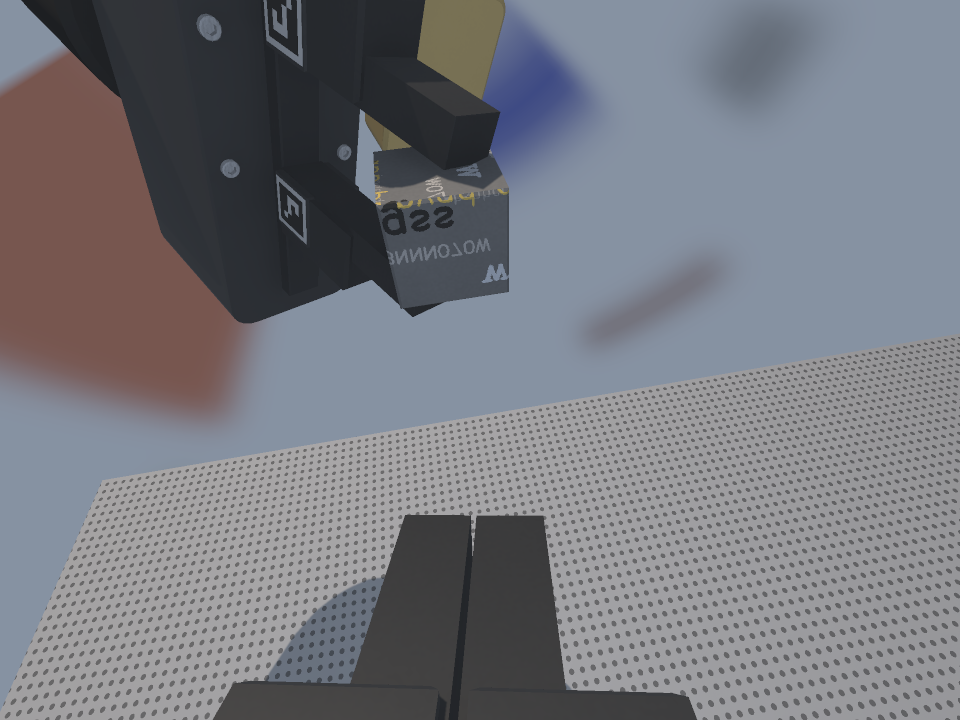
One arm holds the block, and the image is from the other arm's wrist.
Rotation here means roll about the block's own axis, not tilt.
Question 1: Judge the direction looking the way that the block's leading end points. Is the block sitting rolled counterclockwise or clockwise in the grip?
Clockwise
